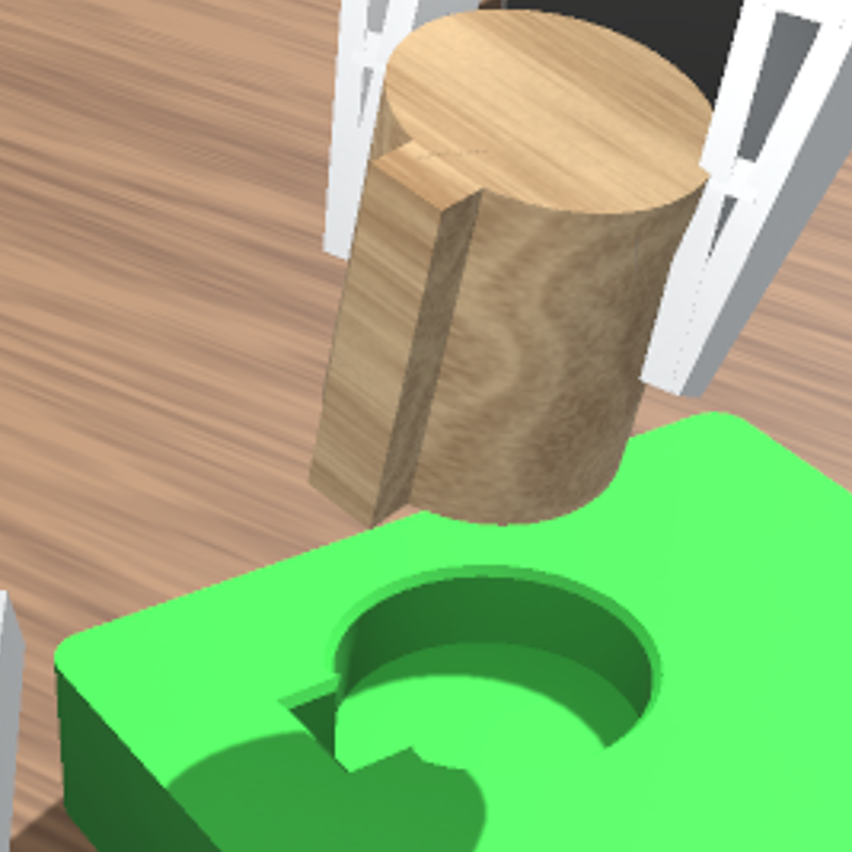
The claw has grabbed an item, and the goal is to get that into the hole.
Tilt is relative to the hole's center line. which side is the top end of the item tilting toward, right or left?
right

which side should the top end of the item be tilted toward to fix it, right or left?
left

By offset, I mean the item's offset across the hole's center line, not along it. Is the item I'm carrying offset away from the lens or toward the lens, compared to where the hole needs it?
It's offset toward the lens.

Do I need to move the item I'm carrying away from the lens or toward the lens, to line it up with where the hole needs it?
I need to move it away from the lens.

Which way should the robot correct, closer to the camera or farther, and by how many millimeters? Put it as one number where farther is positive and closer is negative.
+2 mm

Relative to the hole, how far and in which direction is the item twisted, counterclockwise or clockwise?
It's twisted 15.8° counterclockwise.

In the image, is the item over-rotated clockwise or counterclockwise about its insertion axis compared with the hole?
counterclockwise

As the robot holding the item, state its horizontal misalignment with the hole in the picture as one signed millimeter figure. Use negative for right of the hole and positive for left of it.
+3 mm

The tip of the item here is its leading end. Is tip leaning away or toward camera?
away

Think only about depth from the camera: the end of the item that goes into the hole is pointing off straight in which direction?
Away from the camera
